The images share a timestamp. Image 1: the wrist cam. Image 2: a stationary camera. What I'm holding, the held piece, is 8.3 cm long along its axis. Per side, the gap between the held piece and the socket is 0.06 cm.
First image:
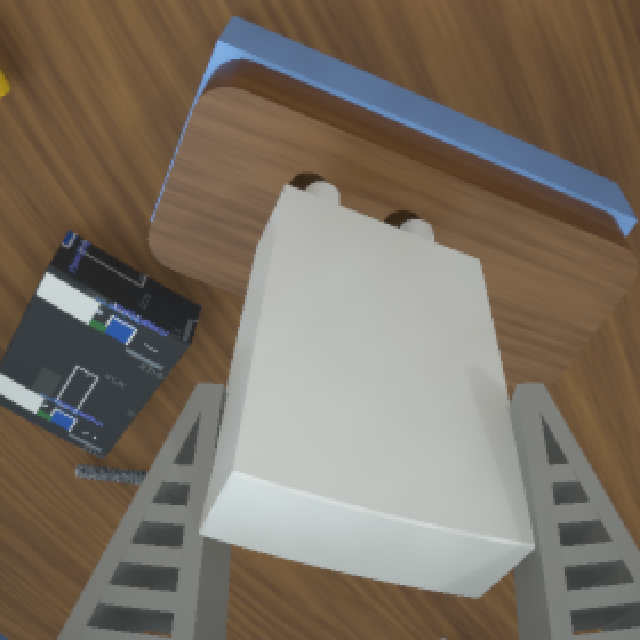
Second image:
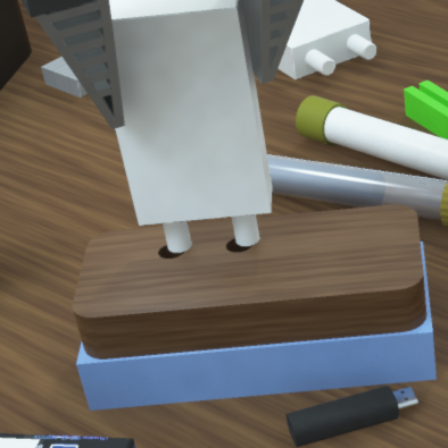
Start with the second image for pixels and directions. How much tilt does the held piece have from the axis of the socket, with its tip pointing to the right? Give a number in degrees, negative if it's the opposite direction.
0

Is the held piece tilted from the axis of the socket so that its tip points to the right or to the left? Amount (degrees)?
0°

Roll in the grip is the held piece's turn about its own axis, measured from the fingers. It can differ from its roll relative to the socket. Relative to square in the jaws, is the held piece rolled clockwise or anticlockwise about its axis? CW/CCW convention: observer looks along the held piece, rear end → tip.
Clockwise

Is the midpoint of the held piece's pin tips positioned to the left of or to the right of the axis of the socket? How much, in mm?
3.0 mm right

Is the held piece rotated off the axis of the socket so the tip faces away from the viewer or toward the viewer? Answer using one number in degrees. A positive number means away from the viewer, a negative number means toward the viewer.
0

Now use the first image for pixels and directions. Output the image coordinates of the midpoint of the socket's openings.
x=356, y=209

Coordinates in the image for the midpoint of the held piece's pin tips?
x=369, y=214

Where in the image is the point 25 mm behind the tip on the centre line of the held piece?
x=369, y=284

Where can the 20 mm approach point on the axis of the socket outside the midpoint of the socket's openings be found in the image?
x=354, y=262

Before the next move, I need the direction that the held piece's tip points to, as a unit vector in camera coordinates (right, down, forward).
[-0.03, -0.45, 0.89]

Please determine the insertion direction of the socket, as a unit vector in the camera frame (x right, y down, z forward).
[-0.03, -0.45, 0.89]

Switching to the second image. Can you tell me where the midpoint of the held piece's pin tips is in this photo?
x=214, y=244

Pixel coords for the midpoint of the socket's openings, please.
x=205, y=247

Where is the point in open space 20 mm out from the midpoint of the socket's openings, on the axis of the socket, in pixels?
x=194, y=195

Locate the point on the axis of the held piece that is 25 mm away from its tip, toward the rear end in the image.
x=200, y=178

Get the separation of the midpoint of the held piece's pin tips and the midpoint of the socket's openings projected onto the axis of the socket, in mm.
0.9

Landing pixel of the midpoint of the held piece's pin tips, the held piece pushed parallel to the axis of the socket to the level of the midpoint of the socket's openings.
x=214, y=246

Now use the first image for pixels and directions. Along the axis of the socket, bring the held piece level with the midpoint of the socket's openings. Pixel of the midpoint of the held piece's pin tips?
x=369, y=212

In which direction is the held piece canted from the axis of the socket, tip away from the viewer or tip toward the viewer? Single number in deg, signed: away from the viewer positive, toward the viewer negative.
0

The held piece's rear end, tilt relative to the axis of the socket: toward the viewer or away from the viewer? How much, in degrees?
0°
